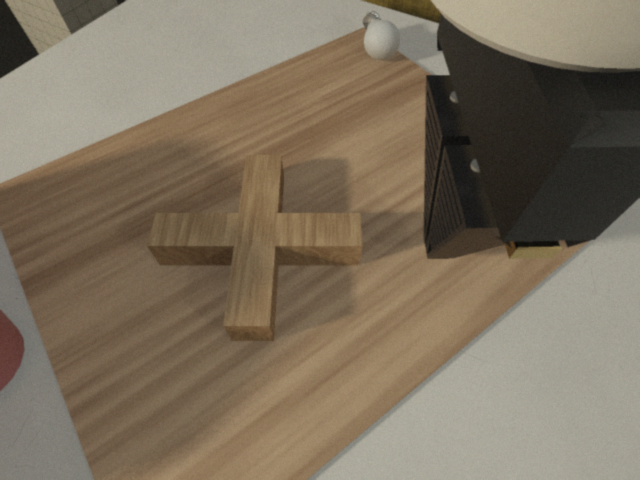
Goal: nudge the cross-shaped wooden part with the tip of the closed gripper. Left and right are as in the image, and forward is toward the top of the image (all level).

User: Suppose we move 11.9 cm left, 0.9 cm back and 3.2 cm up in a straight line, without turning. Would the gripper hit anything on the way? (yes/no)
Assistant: no
